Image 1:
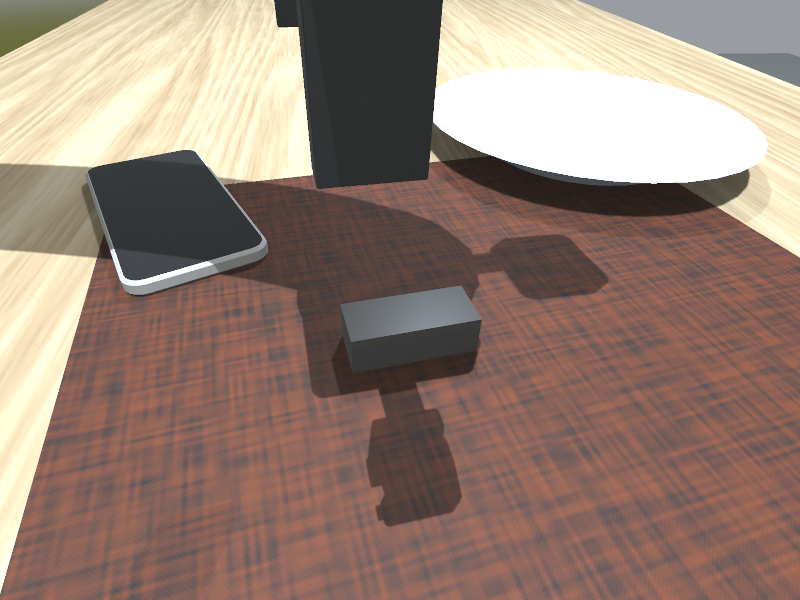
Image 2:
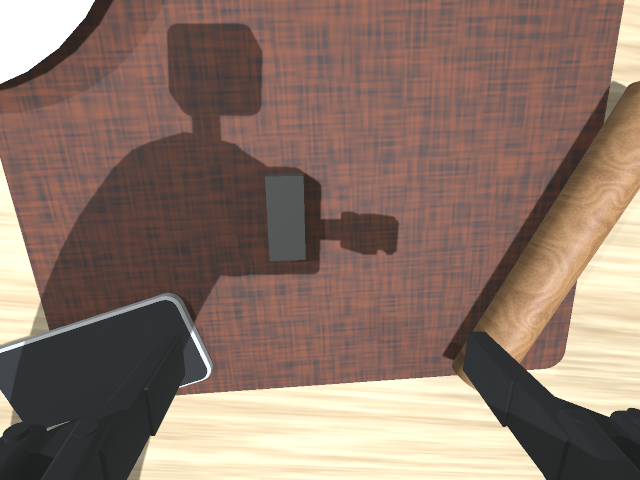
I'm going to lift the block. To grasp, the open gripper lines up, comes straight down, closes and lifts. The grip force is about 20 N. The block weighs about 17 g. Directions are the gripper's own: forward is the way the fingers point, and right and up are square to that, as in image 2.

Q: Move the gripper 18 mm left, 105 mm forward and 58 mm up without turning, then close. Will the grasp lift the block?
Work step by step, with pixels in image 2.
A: Open fingertips: (200, 168) and (371, 170)
Their height above the table: 6 mm
Way in: clear.
The fingers overlap it by 11 mm from their tips.
Width at the pads: 21 mm
Once gripped, the pads press on it head-on.
Weight: about 17 g
Center of mass: (286, 216), 24 mm horizontally from the middle of where it's gripped
The pads can hold that.
Answer: Yes.
